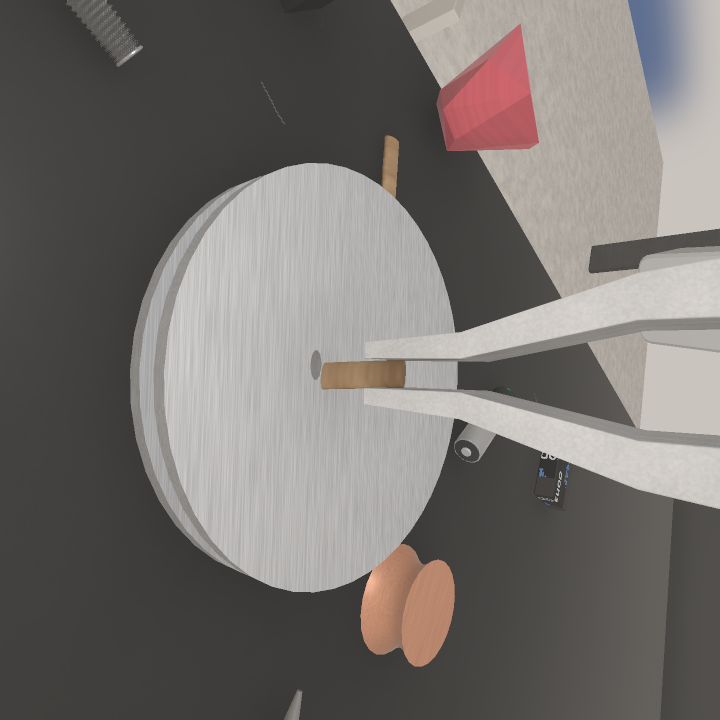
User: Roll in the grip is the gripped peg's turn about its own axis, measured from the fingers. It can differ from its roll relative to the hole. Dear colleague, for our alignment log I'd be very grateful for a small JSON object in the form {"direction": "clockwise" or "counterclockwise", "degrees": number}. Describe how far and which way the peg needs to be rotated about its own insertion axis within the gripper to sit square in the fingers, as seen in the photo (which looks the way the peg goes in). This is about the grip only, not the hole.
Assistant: {"direction": "counterclockwise", "degrees": 21}
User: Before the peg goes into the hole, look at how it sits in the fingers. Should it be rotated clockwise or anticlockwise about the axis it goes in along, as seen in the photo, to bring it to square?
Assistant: It should be rotated anticlockwise.
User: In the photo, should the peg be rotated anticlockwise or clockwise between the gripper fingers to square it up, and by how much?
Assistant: It should be rotated 21° anticlockwise between the fingers.
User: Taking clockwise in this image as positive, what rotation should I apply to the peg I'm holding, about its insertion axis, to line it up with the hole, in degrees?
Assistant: -20°
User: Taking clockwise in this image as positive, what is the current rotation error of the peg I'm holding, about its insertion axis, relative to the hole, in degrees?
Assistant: +20°
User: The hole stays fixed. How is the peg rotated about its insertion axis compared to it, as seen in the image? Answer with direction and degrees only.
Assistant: clockwise 20 degrees
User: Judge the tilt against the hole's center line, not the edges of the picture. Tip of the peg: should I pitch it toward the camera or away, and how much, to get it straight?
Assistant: Away, 21°
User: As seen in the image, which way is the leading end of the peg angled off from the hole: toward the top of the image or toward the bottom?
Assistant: bottom
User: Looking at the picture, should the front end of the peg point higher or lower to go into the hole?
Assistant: higher
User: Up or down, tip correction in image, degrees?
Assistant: Up 3°
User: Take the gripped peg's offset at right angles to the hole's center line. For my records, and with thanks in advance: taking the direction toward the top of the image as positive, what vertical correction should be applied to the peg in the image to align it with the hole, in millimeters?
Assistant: +3.2 mm
